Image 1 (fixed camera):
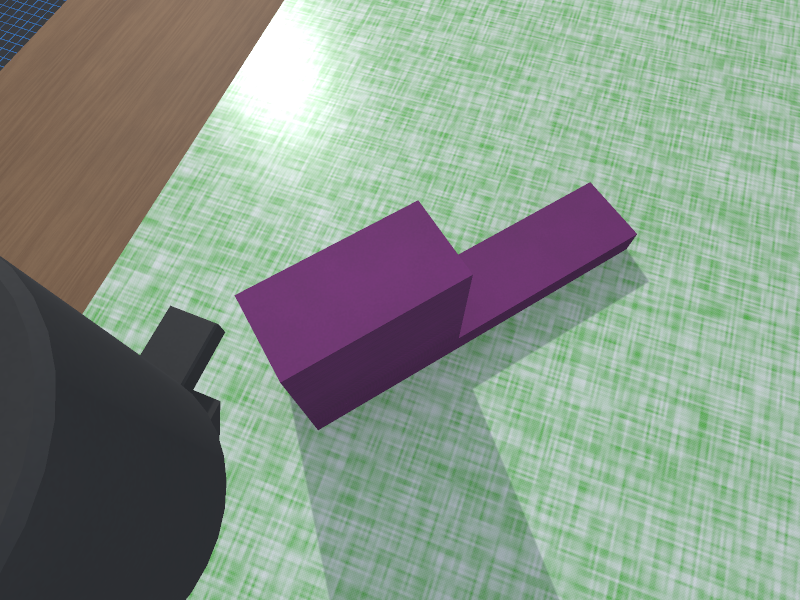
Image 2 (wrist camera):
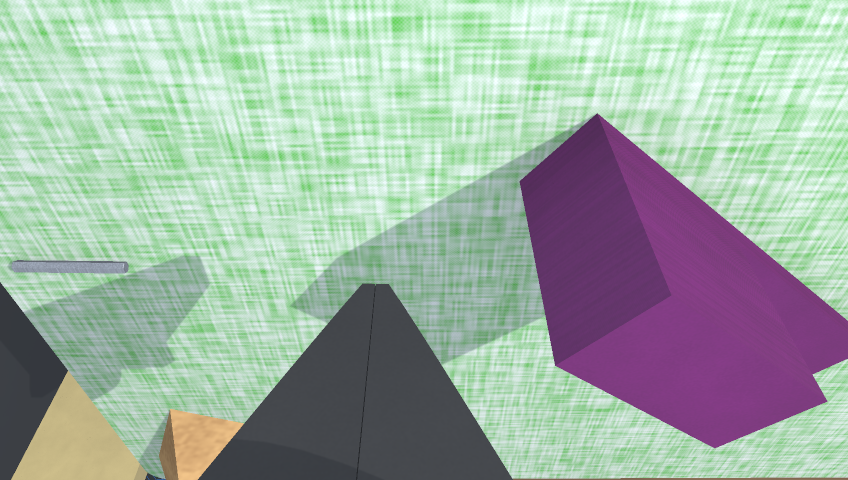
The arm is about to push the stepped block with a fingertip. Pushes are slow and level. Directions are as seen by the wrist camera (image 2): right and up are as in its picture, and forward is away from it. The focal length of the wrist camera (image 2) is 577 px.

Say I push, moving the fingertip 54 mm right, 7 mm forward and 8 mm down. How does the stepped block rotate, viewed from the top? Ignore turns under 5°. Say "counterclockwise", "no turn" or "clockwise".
no turn
